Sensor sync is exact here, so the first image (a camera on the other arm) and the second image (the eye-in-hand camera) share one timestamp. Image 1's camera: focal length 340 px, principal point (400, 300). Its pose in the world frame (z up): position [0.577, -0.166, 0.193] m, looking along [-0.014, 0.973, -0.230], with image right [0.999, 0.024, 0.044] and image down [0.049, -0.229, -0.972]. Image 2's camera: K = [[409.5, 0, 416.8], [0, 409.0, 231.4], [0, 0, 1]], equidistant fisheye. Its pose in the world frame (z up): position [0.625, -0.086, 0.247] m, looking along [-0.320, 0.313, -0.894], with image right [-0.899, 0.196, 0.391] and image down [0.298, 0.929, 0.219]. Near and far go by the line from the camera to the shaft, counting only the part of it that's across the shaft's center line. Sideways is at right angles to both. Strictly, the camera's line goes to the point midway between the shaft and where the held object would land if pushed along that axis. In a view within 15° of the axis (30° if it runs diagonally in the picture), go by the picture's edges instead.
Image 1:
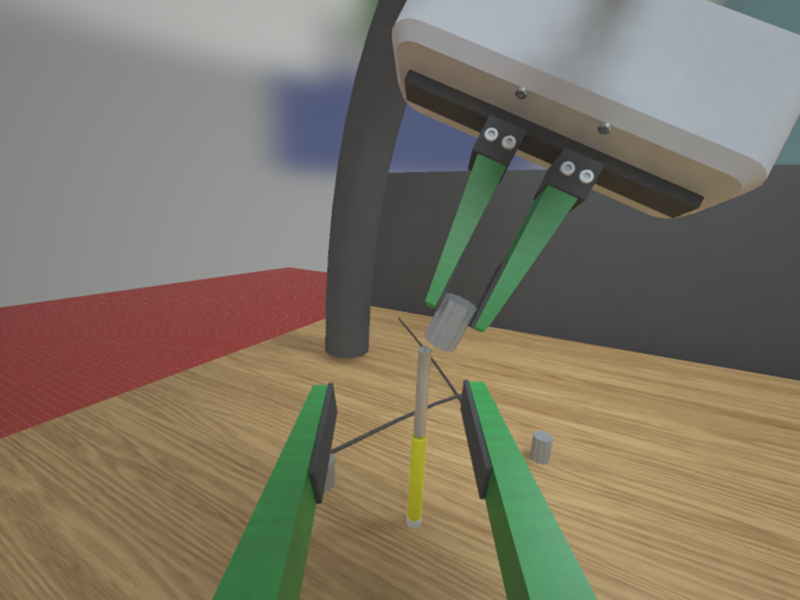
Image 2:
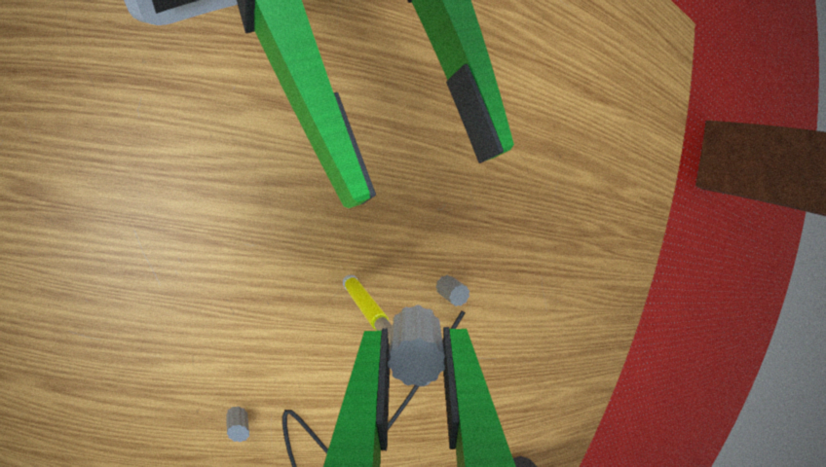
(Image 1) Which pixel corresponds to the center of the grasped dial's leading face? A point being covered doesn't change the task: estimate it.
(439, 342)
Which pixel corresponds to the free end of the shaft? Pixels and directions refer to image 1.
(425, 347)
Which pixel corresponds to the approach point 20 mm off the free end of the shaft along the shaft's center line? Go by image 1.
(427, 313)
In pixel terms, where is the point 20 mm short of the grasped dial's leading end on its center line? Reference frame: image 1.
(459, 304)
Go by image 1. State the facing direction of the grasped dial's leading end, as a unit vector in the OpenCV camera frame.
[-0.41, 0.86, 0.30]
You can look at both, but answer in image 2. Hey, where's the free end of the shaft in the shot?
(426, 381)
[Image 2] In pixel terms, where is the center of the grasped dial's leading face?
(415, 327)
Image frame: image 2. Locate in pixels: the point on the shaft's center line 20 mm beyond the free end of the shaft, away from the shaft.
(449, 409)
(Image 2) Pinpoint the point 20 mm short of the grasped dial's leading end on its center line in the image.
(416, 360)
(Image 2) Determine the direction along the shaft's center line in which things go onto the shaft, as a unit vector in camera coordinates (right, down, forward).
[-0.39, -0.22, 0.89]
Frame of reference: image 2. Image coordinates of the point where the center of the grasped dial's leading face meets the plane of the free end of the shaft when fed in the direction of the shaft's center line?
(397, 307)
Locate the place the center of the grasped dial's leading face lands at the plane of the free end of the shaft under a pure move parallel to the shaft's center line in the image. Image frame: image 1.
(436, 375)
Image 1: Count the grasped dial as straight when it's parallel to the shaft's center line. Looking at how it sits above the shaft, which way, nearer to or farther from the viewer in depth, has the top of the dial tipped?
Toward the viewer
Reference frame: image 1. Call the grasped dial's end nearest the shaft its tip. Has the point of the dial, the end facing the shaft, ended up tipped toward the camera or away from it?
Away from it
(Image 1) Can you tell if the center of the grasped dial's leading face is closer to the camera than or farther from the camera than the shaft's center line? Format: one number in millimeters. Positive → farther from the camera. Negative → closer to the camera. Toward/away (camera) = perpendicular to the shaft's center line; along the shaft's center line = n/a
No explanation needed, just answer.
-35.9
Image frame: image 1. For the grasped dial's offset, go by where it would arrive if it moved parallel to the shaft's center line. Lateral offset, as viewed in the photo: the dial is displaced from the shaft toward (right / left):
Right
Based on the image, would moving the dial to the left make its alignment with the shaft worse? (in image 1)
No
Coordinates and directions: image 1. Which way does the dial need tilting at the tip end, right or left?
Right
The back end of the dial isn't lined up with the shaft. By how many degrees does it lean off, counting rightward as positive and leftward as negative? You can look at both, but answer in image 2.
-18.3°
